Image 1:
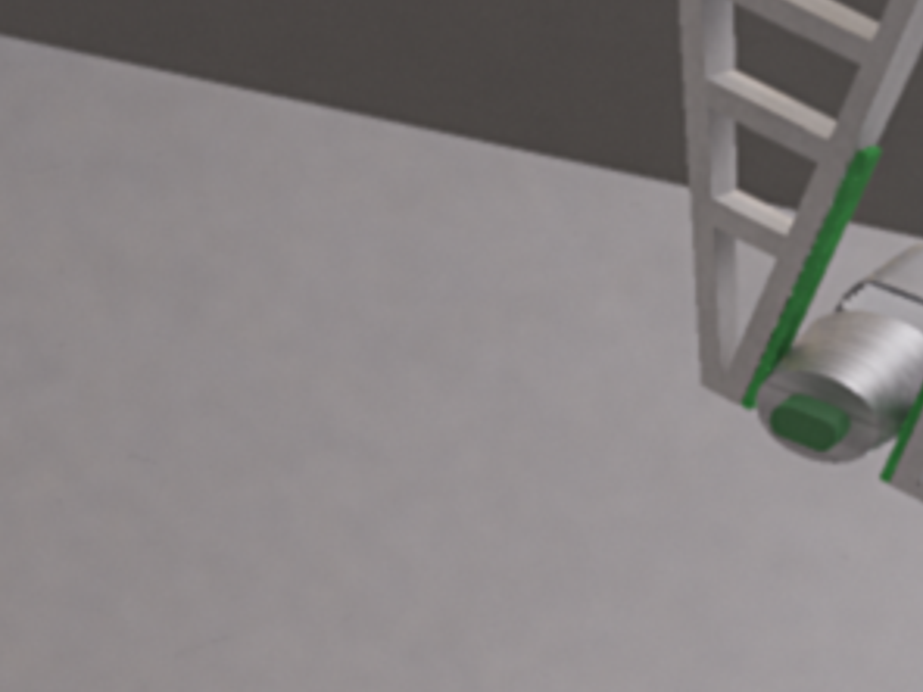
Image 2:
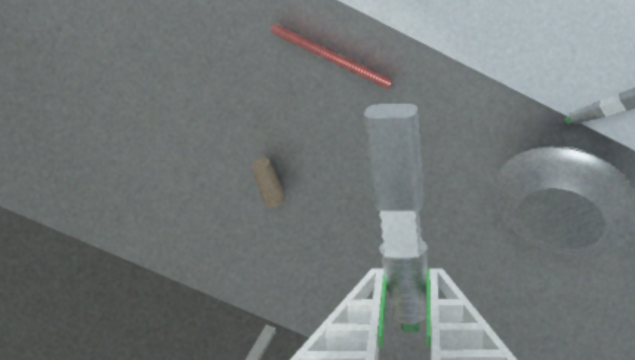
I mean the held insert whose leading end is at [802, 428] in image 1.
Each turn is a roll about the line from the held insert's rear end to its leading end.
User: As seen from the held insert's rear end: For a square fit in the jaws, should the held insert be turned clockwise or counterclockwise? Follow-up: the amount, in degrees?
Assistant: Counterclockwise, 5°
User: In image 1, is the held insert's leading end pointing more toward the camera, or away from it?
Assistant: Toward
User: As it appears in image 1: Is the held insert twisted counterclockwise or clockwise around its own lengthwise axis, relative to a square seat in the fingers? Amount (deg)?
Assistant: Counterclockwise, 5°
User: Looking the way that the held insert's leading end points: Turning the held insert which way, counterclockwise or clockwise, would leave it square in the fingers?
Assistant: Counterclockwise
